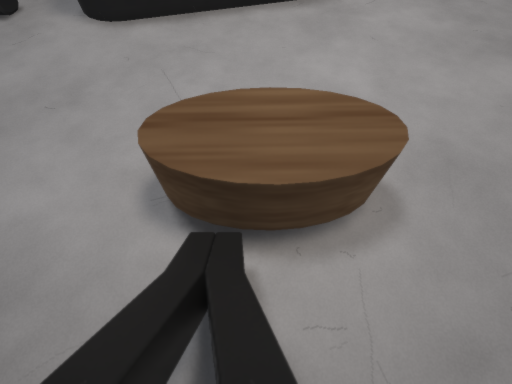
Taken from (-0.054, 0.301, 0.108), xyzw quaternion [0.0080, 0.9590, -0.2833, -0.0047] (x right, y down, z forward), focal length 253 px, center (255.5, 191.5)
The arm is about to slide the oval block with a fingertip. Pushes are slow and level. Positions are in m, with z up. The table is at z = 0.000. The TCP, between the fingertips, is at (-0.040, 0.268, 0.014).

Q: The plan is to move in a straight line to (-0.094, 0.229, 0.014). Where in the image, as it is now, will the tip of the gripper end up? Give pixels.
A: (338, 169)

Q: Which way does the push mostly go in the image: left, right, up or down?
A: right

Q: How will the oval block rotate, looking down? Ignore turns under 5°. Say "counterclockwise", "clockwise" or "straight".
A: counterclockwise
